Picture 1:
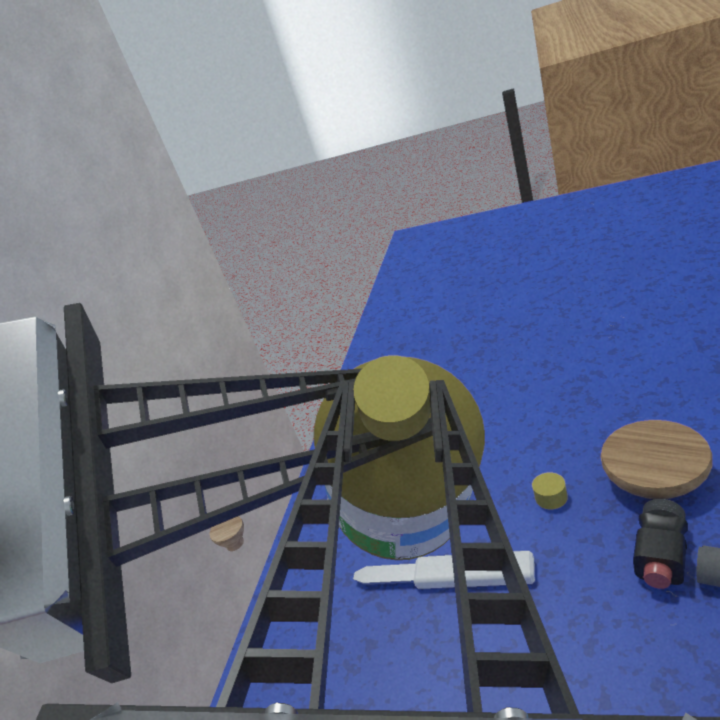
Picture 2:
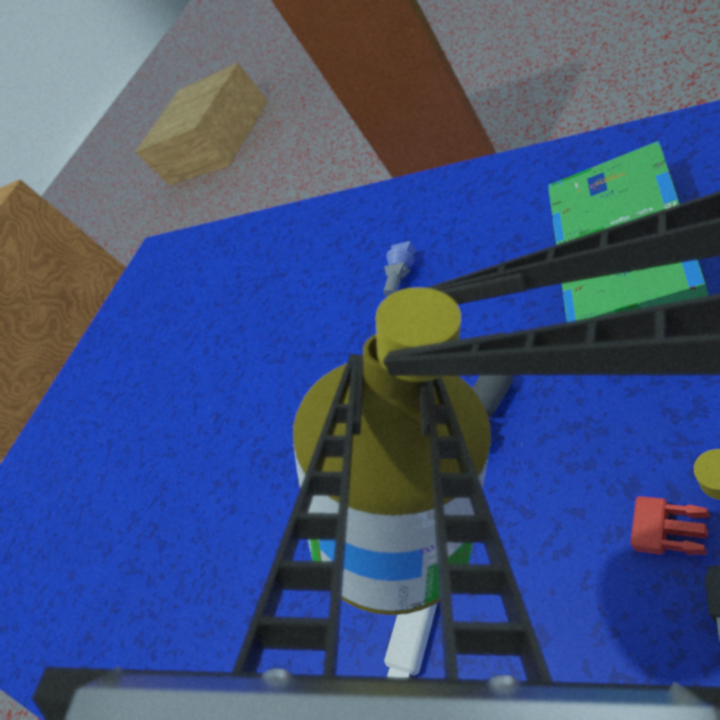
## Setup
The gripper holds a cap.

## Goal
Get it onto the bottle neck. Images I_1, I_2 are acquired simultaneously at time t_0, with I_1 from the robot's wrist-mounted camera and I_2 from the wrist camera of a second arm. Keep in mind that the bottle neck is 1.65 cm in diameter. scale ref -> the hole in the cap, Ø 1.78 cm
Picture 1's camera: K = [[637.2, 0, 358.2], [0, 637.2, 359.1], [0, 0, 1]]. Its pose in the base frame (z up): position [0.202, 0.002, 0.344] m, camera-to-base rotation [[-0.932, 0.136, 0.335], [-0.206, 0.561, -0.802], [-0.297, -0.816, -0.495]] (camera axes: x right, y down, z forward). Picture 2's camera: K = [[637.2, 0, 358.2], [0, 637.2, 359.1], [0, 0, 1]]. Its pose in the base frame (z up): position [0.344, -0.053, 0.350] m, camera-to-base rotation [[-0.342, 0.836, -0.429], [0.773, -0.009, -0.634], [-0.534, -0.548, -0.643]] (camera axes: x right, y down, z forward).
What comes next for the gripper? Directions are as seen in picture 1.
Tilt the cap's back end 5.2 degrees right, pivoting on its leading end. Move the cap 1.2 mm right and 8.0 mm away from the camera. Then slide it straight on.
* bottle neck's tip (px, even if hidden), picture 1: [399, 388]
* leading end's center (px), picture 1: [395, 408]
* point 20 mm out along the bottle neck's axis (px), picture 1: [399, 357]
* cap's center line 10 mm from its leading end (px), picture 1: [392, 393]
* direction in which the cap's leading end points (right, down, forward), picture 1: [0.14, 0.50, 0.85]
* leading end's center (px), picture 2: [417, 351]
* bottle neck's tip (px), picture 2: [391, 348]
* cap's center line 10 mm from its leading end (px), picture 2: [418, 326]
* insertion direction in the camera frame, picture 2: [0.03, 0.73, 0.68]
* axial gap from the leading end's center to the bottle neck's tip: 2.1 mm
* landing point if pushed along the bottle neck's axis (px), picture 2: [417, 357]
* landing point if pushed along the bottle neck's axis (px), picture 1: [395, 411]
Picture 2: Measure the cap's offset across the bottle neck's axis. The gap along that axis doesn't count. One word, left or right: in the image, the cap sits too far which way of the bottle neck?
right
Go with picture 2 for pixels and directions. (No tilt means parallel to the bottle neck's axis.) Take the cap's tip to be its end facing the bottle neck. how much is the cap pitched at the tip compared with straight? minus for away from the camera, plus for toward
-5.0°
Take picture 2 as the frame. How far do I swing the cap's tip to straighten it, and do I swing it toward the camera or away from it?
5.0°, toward the camera
